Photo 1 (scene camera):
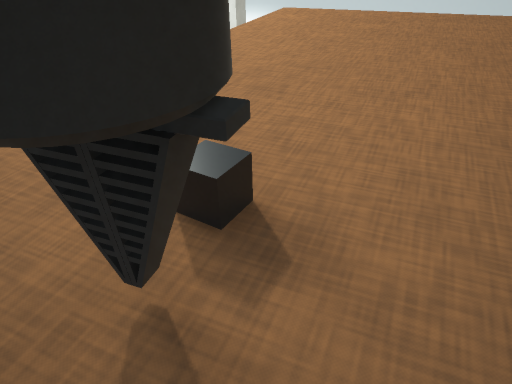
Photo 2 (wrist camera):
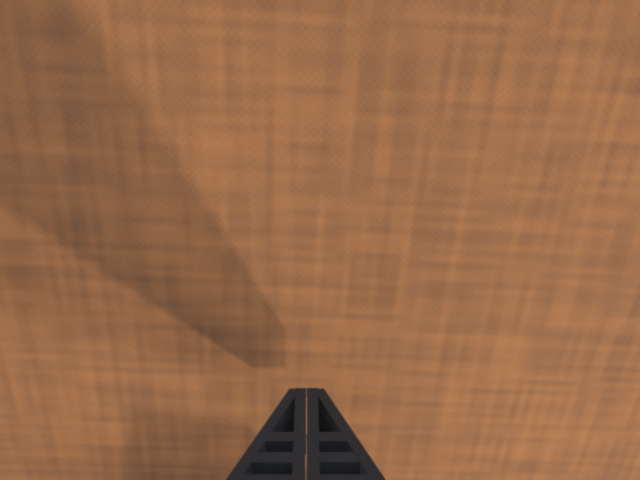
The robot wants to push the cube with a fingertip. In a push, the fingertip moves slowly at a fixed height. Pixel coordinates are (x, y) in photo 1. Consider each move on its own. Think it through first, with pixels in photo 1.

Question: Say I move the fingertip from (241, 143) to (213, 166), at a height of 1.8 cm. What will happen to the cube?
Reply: Center of mass: (212, 182)
Looking along the push, its line passes 0.7 cm right of the center of mass.
Pushing on the right turns it counterclockwise.
Answer: It slides, and turns counterclockwise by about 10° (seen from above).

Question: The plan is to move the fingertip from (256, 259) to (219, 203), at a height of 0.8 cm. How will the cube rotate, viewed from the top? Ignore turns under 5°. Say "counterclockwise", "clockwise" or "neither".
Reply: Center of mass: (212, 182)
The line of the push goes through the center of mass.
The fingertip meets that side 34° from head-on, so it slides along it, and the force ends up left of the center of mass.
That turns it clockwise.
Answer: clockwise
